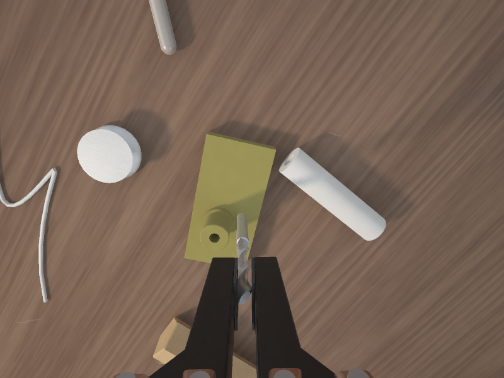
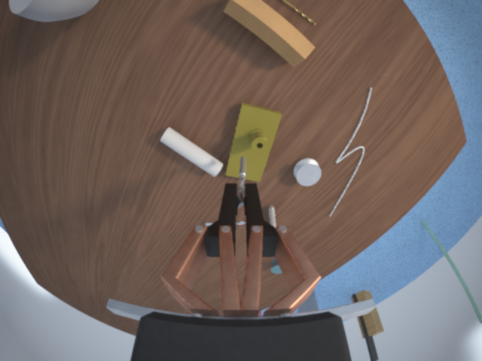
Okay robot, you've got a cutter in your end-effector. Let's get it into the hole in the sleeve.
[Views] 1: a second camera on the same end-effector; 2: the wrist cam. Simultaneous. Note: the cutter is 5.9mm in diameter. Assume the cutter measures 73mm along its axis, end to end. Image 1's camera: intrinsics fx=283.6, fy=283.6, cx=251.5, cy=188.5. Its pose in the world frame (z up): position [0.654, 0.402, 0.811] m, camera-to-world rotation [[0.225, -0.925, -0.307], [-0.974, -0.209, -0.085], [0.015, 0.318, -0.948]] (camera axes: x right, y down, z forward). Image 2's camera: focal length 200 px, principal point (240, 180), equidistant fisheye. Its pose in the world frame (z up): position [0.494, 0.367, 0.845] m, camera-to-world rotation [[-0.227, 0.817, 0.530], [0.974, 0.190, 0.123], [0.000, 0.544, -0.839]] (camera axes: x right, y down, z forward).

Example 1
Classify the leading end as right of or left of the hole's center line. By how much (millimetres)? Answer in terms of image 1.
right, 14.3 mm

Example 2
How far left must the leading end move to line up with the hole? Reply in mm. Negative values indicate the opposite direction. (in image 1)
14.3

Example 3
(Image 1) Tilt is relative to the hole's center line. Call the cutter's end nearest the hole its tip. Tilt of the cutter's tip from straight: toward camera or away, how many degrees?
Away, 2.1°

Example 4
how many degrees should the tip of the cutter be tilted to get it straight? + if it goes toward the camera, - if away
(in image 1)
+2.1°

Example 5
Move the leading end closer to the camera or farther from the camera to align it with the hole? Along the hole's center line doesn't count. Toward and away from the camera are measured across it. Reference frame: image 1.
farther

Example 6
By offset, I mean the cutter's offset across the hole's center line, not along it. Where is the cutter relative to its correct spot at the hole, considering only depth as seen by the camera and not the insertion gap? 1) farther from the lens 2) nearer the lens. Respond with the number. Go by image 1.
2

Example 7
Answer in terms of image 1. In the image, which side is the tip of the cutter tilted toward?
Left

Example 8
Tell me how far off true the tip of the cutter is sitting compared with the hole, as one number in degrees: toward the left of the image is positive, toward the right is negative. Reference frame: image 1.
1.6°
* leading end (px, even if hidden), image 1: (241, 217)
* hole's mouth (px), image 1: (214, 238)
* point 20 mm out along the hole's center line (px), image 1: (210, 255)
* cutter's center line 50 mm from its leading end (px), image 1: (243, 262)
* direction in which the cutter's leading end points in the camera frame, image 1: [-0.05, -0.29, 0.96]
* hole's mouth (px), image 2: (259, 145)
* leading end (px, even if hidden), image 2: (243, 158)
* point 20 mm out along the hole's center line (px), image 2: (261, 154)
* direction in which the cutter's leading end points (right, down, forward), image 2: [0.03, -0.57, 0.82]
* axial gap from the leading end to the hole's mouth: 1.3 mm
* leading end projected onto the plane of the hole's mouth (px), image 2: (243, 158)
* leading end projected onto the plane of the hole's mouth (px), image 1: (241, 216)

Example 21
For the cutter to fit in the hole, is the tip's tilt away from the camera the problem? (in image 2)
No

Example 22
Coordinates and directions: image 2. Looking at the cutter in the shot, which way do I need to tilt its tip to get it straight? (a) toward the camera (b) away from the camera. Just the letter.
b
